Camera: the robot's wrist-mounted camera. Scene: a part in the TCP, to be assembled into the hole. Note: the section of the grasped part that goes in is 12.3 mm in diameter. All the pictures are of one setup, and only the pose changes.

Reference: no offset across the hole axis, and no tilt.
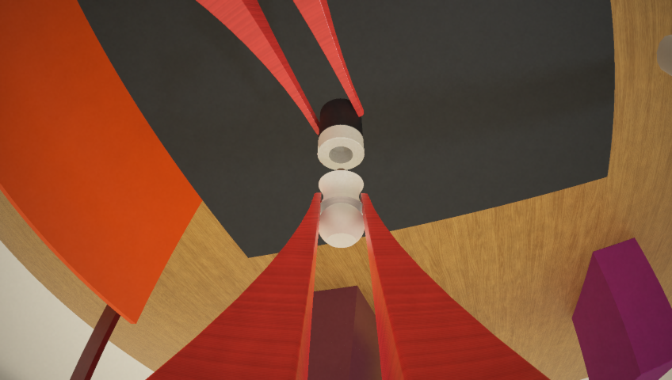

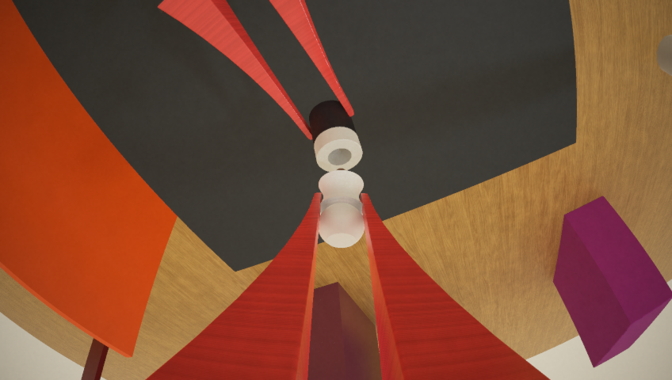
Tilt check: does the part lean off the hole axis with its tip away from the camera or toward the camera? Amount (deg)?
2° away

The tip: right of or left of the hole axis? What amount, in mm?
1.2 mm left

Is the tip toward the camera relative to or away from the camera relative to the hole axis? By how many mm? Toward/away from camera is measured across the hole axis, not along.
1.1 mm toward

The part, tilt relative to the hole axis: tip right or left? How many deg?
10° right

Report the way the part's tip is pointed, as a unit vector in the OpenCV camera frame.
[0.01, -0.78, 0.63]

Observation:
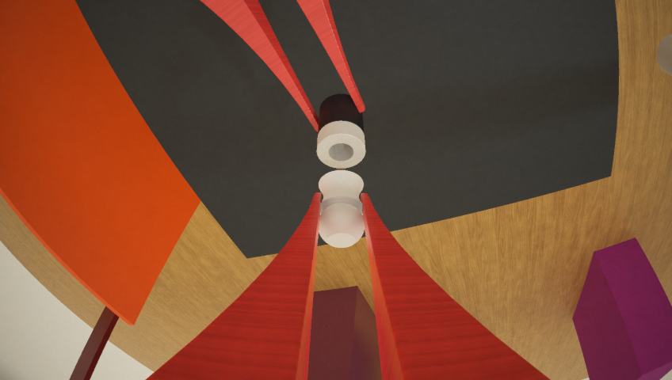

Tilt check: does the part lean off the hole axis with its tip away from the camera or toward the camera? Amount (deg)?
0°

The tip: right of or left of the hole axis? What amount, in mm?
0.1 mm left

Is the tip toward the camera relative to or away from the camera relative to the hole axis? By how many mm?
6.2 mm away

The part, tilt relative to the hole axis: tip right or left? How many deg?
0°

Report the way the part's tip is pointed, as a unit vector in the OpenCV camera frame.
[0.01, -0.78, 0.63]

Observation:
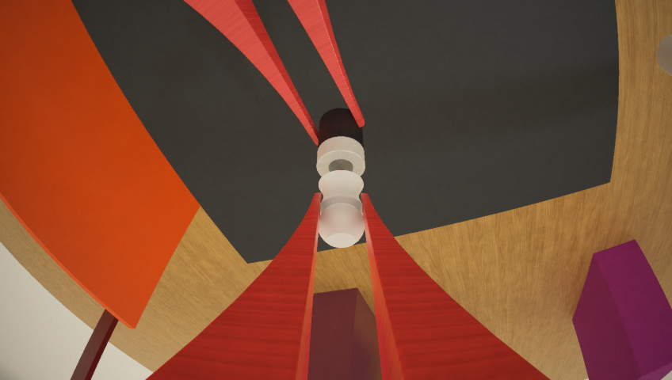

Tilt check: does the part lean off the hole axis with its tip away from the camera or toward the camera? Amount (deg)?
0°

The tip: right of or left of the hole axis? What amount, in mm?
0.0 mm

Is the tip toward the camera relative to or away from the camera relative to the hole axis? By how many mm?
0.0 mm

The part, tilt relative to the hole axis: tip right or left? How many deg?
0°

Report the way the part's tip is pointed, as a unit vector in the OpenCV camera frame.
[0.01, -0.77, 0.63]

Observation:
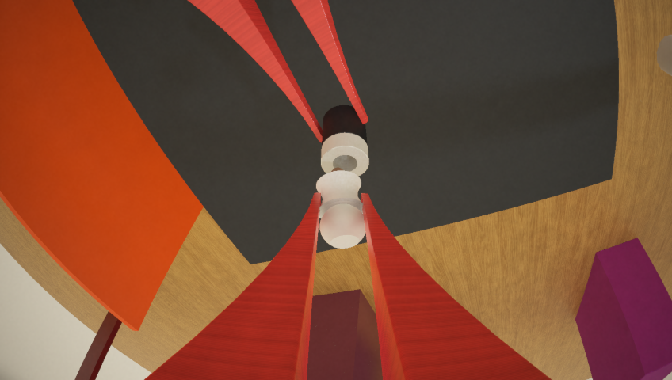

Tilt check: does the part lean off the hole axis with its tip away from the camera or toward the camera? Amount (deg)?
3° toward

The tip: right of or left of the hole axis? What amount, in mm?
4.1 mm left

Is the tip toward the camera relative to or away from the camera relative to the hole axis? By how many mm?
0.3 mm toward

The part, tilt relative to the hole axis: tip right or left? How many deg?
5° left

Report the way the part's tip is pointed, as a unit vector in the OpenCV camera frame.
[-0.08, -0.80, 0.59]

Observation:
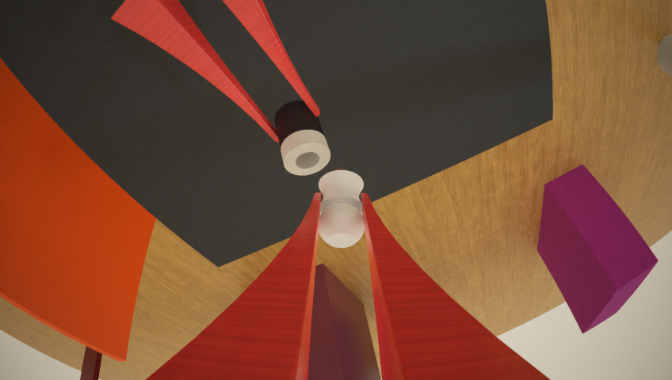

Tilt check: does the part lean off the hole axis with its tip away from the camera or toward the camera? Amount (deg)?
7° away

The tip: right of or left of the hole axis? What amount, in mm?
14.9 mm right

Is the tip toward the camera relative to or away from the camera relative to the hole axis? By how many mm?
3.3 mm away

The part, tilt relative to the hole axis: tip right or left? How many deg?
14° right

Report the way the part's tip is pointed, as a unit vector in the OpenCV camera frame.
[0.01, -0.78, 0.63]

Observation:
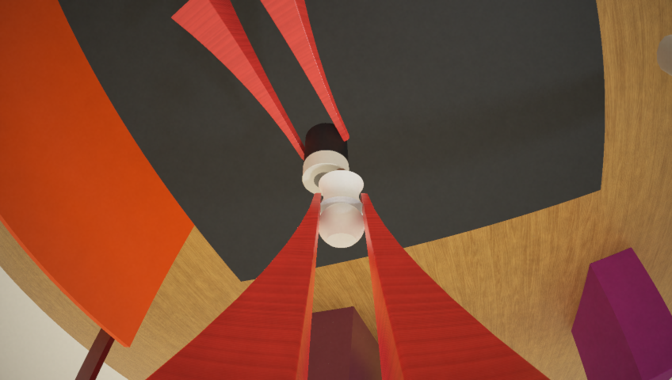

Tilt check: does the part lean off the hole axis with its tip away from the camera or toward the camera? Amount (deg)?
4° toward

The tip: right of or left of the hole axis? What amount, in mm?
8.0 mm right

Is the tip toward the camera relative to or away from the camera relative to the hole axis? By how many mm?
7.7 mm toward

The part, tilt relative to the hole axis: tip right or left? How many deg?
1° right

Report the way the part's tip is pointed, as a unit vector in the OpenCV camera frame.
[0.01, -0.78, 0.63]

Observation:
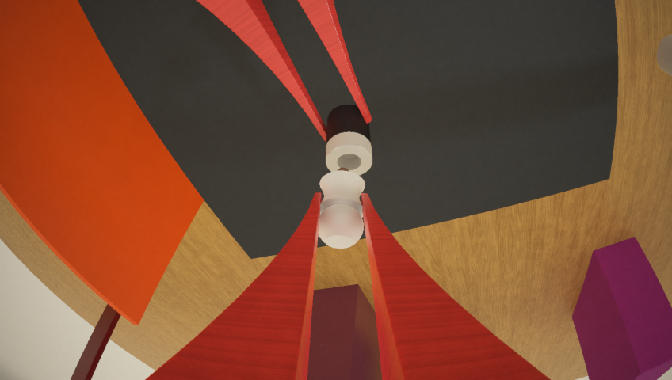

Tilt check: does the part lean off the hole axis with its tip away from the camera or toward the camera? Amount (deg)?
2° toward

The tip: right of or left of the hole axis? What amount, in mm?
3.3 mm left

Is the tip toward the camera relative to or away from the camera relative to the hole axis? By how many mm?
3.1 mm toward

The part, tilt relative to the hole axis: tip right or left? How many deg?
3° right

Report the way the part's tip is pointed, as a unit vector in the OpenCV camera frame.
[0.05, -0.80, 0.59]
